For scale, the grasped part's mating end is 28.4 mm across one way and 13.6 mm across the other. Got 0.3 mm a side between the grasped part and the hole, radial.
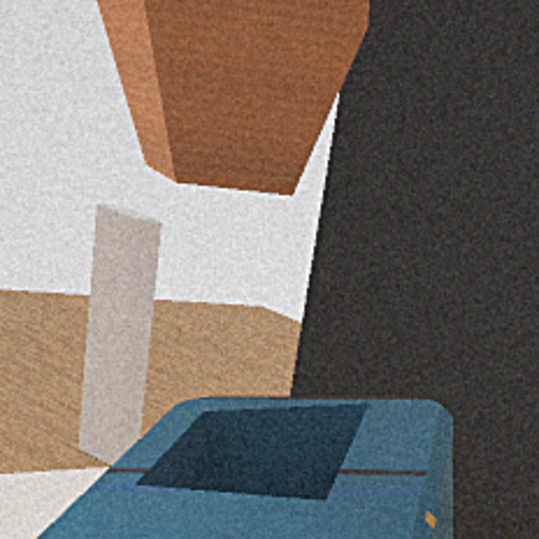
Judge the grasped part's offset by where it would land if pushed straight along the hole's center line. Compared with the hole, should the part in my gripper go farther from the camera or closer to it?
It should go closer to the camera.
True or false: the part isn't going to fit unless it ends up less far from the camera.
True
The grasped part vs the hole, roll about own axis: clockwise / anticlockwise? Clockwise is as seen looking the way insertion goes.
anticlockwise
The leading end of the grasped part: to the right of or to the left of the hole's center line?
left
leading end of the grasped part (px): [213, 178]
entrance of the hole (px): [261, 445]
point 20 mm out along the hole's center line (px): [236, 152]
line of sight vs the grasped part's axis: 86 degrees
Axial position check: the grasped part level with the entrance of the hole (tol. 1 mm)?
no
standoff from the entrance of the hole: 18.0 mm
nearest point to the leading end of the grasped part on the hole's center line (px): [239, 184]
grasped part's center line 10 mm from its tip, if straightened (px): [198, 18]
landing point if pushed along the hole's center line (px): [235, 423]
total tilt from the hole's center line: 7 degrees
